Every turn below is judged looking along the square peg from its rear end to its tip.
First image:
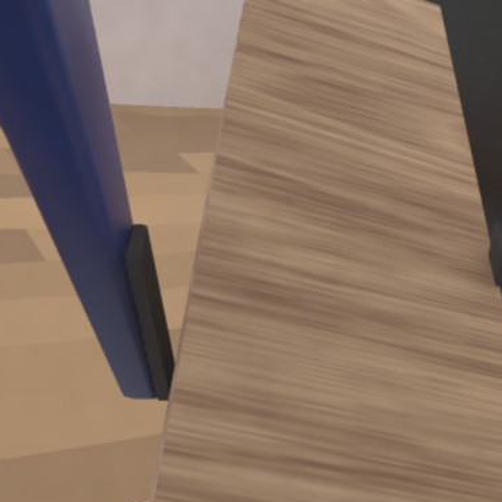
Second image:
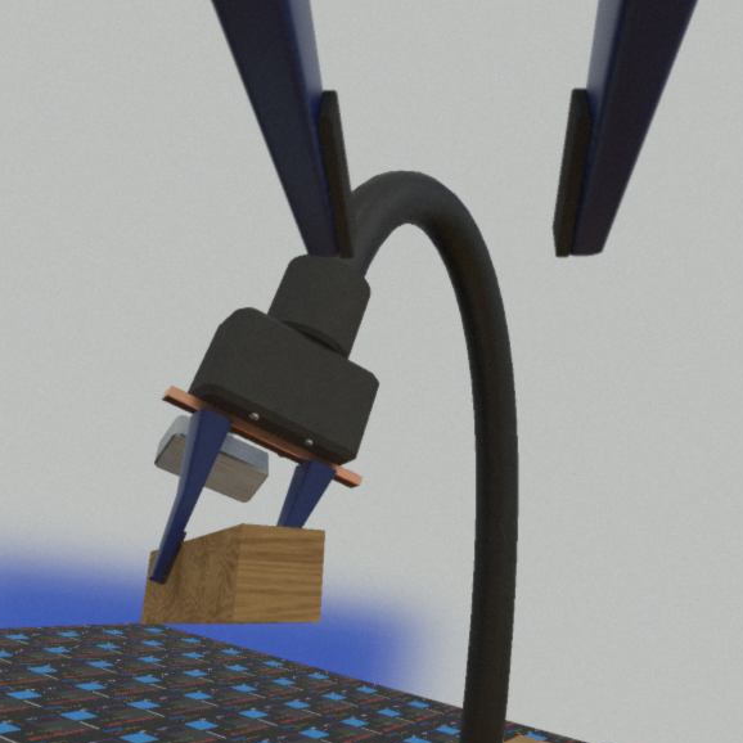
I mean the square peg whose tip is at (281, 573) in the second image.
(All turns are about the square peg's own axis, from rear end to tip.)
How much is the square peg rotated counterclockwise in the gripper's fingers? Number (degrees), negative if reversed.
-17
